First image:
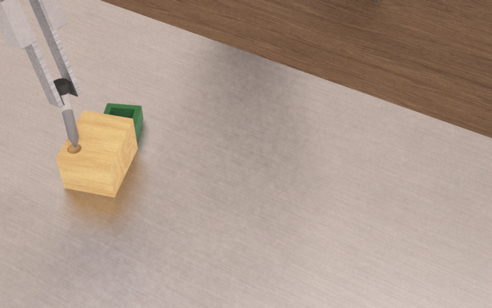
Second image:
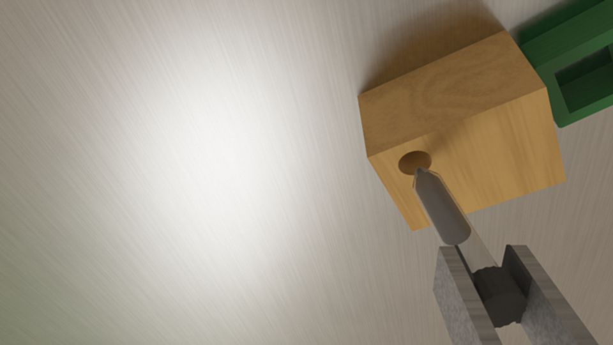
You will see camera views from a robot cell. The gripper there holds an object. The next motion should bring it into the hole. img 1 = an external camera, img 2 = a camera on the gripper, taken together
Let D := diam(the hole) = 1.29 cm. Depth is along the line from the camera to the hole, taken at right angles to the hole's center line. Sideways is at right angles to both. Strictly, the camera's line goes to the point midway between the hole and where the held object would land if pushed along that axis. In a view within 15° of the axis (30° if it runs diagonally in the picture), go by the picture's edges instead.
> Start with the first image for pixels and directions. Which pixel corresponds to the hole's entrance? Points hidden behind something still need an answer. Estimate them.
(74, 148)
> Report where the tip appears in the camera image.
(76, 147)
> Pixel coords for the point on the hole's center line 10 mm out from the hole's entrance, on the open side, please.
(72, 141)
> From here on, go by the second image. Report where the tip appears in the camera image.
(418, 169)
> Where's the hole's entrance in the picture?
(414, 163)
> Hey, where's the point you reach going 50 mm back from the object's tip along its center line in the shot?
(472, 262)
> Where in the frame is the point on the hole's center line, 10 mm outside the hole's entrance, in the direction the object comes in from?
(419, 181)
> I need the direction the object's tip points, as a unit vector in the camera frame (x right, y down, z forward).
[-0.11, -0.55, 0.83]
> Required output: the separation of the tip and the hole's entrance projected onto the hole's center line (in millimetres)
1.9 mm
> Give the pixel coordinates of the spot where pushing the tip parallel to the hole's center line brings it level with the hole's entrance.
(417, 165)
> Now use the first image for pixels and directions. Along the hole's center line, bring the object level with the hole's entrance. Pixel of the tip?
(76, 148)
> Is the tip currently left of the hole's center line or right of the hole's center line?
right
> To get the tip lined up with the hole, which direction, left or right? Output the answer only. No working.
left
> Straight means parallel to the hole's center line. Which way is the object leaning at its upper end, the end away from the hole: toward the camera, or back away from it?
Back away from it
